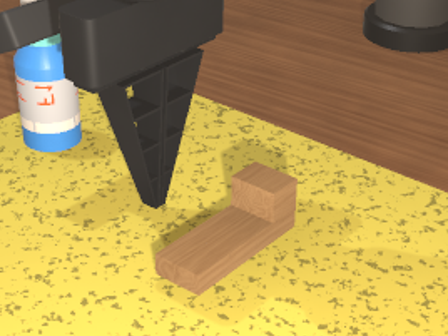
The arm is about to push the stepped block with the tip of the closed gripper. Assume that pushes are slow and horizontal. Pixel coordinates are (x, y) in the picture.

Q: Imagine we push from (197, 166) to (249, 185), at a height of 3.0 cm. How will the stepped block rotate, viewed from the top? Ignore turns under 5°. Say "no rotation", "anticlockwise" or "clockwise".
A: clockwise
